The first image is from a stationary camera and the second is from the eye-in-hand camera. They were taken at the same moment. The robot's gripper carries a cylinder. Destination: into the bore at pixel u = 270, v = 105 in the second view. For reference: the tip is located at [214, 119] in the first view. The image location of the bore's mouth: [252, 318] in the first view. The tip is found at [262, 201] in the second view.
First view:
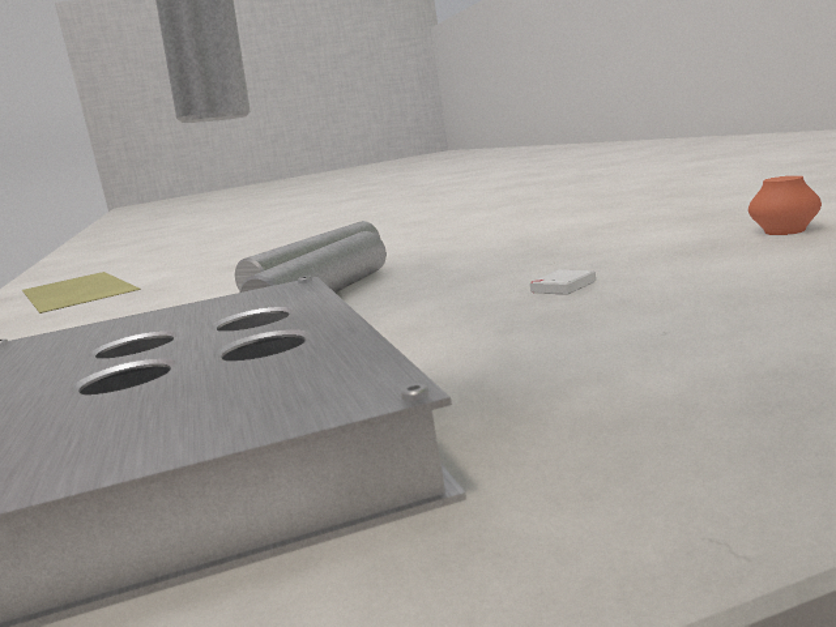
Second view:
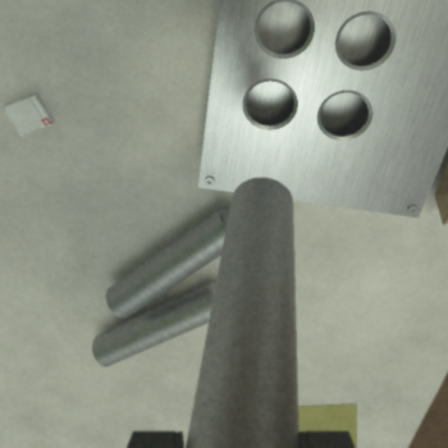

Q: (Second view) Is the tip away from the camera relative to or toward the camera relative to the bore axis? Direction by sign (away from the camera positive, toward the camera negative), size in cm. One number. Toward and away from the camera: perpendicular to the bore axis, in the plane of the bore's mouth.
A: 1.20
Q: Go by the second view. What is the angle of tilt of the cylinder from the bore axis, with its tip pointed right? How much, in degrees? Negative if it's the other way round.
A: 3.1
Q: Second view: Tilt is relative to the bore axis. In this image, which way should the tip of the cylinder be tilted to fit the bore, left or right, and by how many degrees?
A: Left, 3.1 degrees
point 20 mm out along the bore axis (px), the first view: [239, 257]
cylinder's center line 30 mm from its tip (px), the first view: [197, 18]
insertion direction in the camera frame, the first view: [0.16, 0.96, 0.24]
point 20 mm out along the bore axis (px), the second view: [271, 122]
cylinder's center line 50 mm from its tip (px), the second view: [254, 305]
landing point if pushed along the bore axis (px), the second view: [261, 128]
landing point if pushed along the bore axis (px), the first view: [255, 309]
